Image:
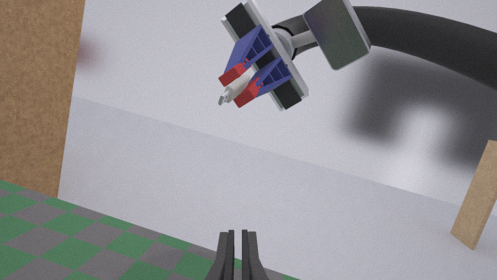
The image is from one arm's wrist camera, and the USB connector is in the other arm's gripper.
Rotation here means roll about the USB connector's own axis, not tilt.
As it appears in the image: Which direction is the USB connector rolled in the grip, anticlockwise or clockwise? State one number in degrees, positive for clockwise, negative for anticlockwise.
-26
